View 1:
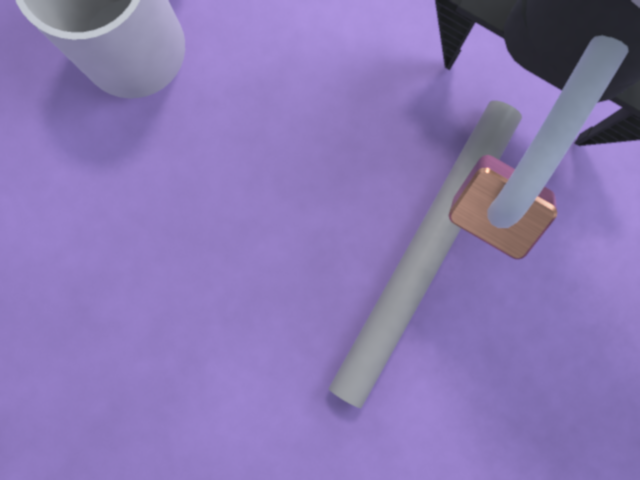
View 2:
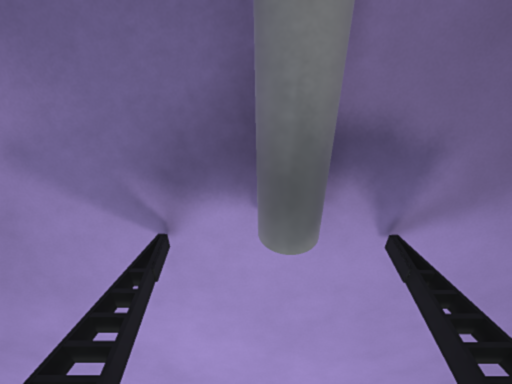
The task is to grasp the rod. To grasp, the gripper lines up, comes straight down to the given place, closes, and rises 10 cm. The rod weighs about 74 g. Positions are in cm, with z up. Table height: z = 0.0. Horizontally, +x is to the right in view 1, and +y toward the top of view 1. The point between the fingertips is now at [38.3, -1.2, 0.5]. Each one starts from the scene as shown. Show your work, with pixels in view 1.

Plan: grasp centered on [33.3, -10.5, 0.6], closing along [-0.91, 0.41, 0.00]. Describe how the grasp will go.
Open fingertips: [373, 218] and [507, 278]
Their height above the table: 0.6 cm
Way in: clear.
The fingers overlap it by 1.7 cm from their tips.
Width at the pads: 2.3 cm
Once gripped, the pads press on it about 5° from head-on.
Weight: about 74 g
Center of mass: [426, 251], 0.6 cm horizontally from the middle of where it's gripped
The pads can hold that.
Answer: It's held firmly, and lifts cleanly.

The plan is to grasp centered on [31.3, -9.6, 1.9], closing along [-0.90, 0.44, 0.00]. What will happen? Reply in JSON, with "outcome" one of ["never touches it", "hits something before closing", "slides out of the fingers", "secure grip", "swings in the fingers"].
Open fingertips: [342, 197] and [479, 263]
Their height above the table: 1.9 cm
Way in: clear.
The fingers overlap it by 0.3 cm from their tips.
They meet a corner or a slope.
That's too steep for friction to hold.
Answer: {"outcome": "slides out of the fingers"}

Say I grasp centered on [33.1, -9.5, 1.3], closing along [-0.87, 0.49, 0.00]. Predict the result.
Open fingertips: [373, 194] and [504, 266]
Their height above the table: 1.3 cm
Way in: clear.
The fingers overlap it by 1.0 cm from their tips.
Width at the pads: 2.2 cm
Once gripped, the pads press on it about 5° from head-on.
Weight: about 74 g
Center of mass: [426, 251], 1.5 cm horizontally from the middle of where it's gripped
The pads can hold that.
Answer: It's held firmly, and lifts cleanly.

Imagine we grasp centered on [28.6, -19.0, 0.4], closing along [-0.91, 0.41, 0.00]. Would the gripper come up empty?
Open fingertips: [296, 355] and [432, 417]
Their height above the table: 0.4 cm
Way in: clear.
The fingers overlap it by 1.9 cm from their tips.
Width at the pads: 2.3 cm
Once gripped, the pads press on it head-on.
Weight: about 74 g
Center of mass: [426, 251], 9.1 cm horizontally from the middle of where it's gripped
The pads can hold that.
Answer: No

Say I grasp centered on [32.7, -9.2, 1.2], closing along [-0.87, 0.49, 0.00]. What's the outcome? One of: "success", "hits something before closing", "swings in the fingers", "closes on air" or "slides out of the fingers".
Open fingertips: [366, 190] and [497, 262]
Their height above the table: 1.2 cm
Way in: clear.
The fingers overlap it by 1.0 cm from their tips.
Width at the pads: 2.2 cm
Once gripped, the pads press on it about 10° from head-on.
Weight: about 74 g
Center of mass: [426, 251], 1.5 cm horizontally from the middle of where it's gripped
The pads can hold that.
Answer: success
